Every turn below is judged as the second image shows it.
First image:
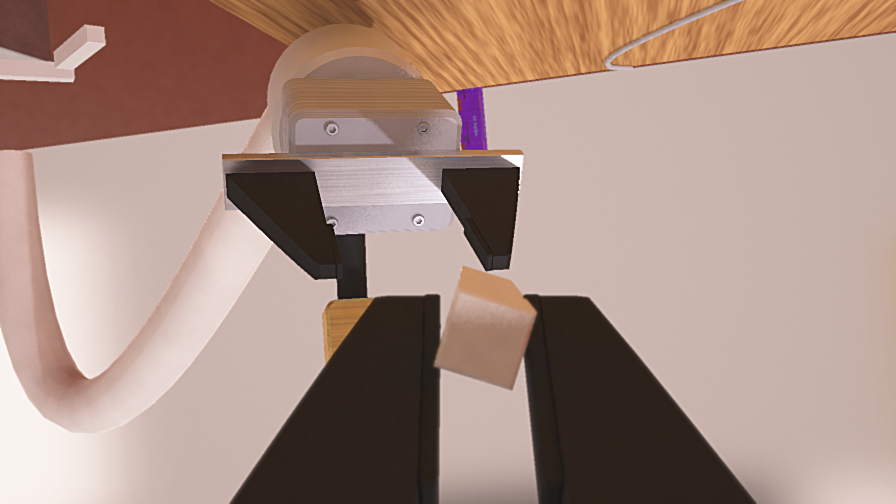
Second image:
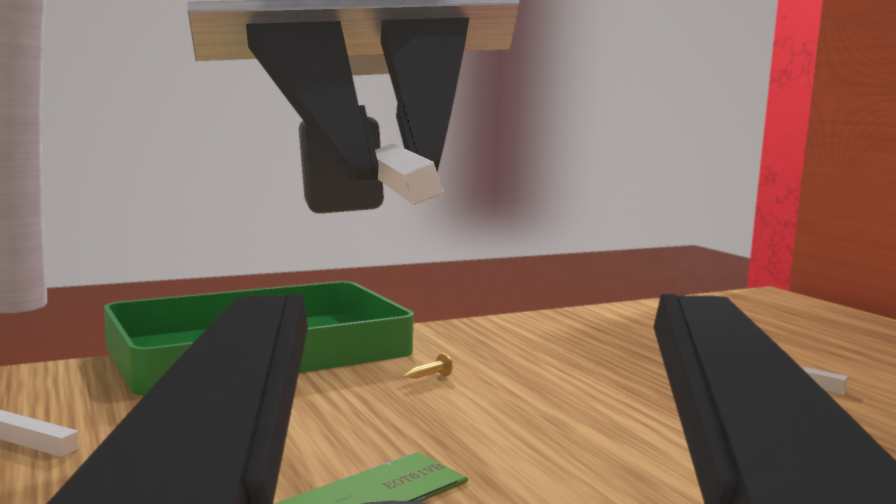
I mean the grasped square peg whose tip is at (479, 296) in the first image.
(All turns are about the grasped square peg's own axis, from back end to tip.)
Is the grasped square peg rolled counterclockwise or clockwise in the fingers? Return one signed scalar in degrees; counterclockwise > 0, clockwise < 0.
+17

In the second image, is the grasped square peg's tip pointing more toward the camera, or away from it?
toward

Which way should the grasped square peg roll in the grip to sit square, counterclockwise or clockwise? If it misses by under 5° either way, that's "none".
clockwise
